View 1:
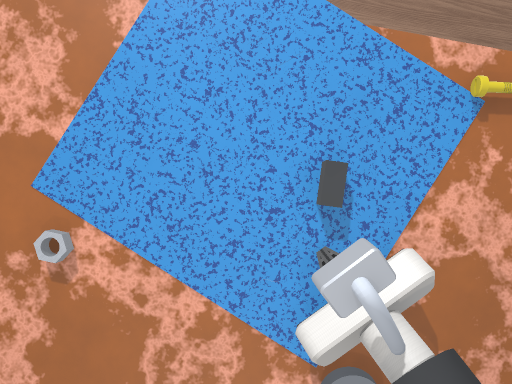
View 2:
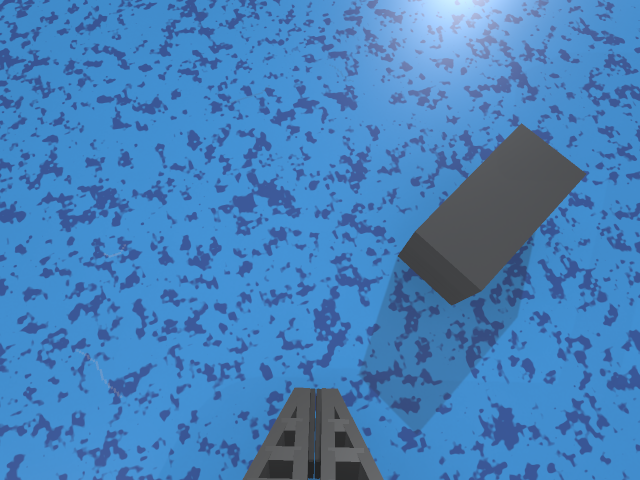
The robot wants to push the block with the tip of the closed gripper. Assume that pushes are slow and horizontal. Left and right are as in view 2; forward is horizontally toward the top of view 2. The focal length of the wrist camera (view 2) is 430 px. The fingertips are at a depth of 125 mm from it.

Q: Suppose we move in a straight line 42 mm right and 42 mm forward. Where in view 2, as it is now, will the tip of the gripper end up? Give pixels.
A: (447, 258)

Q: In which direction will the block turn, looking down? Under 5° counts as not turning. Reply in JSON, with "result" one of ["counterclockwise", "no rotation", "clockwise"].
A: {"result": "no rotation"}
